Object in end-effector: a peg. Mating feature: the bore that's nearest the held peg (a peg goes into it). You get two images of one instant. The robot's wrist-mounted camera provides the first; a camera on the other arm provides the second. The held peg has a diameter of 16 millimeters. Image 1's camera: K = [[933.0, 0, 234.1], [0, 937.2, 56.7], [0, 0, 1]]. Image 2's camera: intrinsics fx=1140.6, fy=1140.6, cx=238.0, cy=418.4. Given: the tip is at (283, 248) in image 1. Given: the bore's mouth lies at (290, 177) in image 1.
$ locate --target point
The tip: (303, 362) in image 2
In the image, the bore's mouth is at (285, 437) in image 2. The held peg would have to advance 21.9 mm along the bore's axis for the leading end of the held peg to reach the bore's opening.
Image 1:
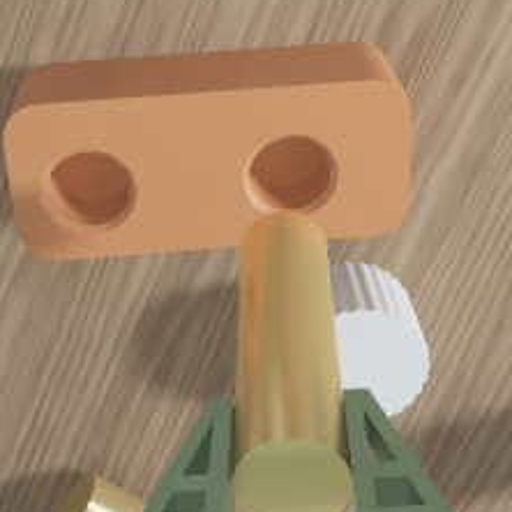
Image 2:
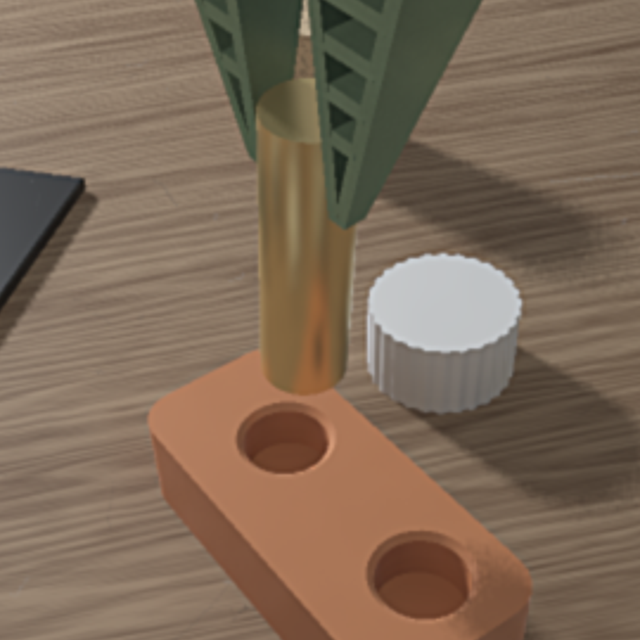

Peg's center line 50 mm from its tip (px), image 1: (291, 456)
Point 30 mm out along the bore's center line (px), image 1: (310, 260)
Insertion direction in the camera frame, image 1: [-0.06, -0.37, 0.93]
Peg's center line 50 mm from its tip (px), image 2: (310, 137)
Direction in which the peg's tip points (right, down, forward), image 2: [0.03, 0.64, 0.77]
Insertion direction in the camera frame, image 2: [0.08, 0.69, 0.72]
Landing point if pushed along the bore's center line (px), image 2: (307, 443)
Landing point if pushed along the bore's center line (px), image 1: (272, 189)
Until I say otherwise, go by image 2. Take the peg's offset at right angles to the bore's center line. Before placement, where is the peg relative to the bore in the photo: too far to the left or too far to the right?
It's too far to the right.
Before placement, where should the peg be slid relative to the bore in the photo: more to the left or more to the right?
It should be slid more to the left.
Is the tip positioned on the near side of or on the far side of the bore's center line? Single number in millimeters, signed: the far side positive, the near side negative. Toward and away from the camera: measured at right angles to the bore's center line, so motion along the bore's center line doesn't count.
-2
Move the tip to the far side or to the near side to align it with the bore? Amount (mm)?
Far side, 2 mm
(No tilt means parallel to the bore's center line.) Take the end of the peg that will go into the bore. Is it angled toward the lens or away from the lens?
Away from the lens
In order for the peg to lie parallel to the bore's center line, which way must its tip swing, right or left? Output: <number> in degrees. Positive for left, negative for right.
-3
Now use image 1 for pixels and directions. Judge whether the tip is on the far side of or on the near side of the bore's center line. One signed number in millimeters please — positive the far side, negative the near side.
2
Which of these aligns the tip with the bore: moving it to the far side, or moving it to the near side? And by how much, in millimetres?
Near side, 2 mm
